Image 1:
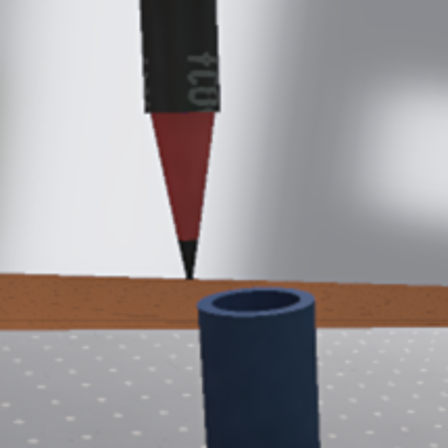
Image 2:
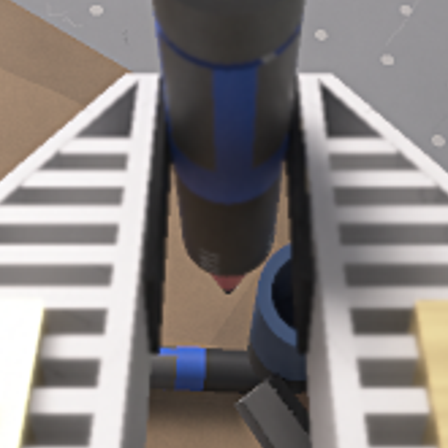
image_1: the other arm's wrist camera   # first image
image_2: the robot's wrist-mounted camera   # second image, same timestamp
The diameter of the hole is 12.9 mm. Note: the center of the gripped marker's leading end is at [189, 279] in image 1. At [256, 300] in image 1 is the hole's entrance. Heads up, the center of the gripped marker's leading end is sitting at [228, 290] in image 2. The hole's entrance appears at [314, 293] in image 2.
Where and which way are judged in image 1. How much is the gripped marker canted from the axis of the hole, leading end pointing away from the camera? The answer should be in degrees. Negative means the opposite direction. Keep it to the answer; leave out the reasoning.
-2
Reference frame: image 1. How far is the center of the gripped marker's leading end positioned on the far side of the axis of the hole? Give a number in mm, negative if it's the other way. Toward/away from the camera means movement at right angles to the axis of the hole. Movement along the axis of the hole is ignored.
9
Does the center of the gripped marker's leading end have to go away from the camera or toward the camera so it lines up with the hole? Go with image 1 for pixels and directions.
Toward
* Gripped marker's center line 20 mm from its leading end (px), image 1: [184, 148]
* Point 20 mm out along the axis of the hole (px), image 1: [249, 163]
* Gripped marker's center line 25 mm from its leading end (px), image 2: [228, 234]
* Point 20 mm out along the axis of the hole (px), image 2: [329, 256]
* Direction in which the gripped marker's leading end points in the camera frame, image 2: [0.00, 0.43, 0.90]
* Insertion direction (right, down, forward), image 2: [-0.01, 0.39, 0.92]
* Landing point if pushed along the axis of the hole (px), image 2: [228, 293]
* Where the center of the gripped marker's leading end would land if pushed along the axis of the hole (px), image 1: [190, 291]
